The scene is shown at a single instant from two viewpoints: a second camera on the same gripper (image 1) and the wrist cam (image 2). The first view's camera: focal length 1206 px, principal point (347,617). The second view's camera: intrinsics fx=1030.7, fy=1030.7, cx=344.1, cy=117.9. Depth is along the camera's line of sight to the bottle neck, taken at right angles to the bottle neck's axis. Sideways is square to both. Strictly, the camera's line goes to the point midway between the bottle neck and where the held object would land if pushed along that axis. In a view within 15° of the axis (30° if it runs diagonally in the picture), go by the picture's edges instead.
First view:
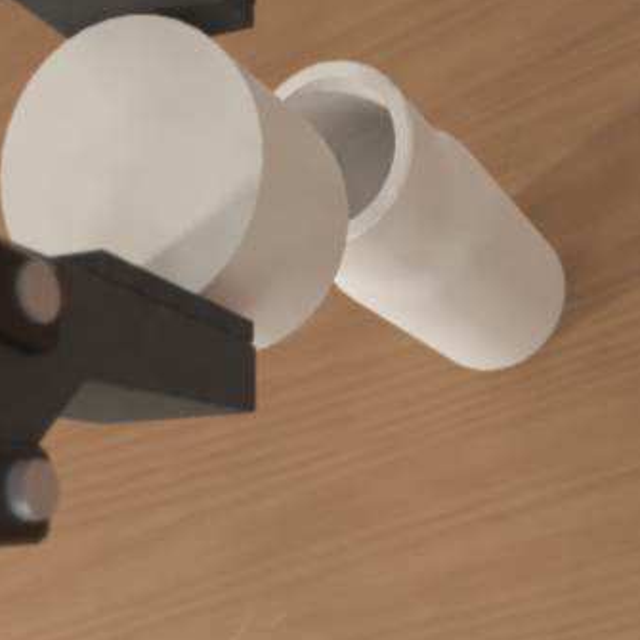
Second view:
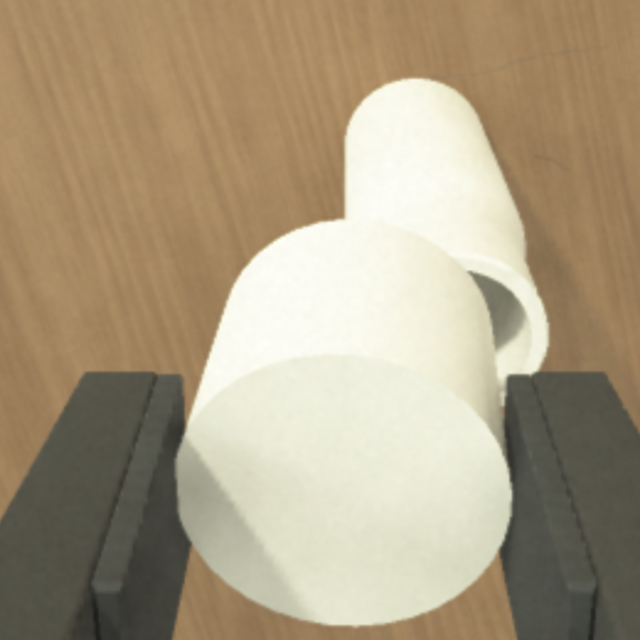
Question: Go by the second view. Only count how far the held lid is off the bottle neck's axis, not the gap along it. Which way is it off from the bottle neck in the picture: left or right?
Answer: Left

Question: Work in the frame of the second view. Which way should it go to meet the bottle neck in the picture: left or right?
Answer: Right

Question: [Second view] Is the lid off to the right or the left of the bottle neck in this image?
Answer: The left

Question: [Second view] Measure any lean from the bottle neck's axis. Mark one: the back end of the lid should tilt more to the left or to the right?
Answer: right

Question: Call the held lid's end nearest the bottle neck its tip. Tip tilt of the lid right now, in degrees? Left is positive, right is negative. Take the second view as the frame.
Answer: -4°

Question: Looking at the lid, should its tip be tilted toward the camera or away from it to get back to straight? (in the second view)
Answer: away

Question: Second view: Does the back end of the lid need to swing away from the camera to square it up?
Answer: No

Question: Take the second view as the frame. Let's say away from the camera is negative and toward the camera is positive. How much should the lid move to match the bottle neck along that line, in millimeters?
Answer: -9 mm

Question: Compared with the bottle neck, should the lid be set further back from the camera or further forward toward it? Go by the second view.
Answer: Further back

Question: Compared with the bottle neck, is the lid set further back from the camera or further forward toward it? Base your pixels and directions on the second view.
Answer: Further forward
